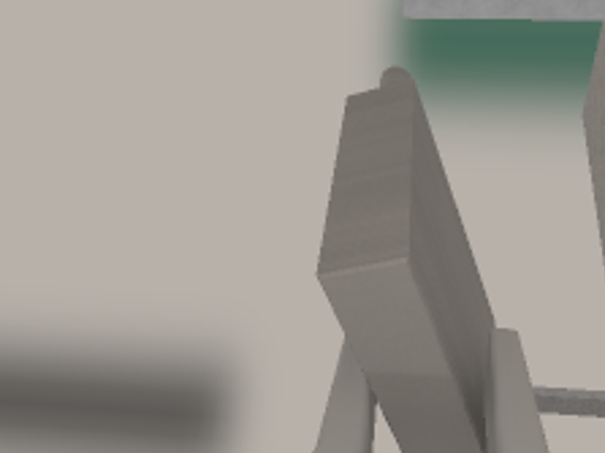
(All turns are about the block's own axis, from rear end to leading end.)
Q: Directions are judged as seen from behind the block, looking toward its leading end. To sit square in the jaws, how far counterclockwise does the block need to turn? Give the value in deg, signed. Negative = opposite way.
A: -17
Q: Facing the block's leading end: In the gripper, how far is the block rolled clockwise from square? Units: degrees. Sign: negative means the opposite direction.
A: 17
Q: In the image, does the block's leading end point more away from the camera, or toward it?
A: Away
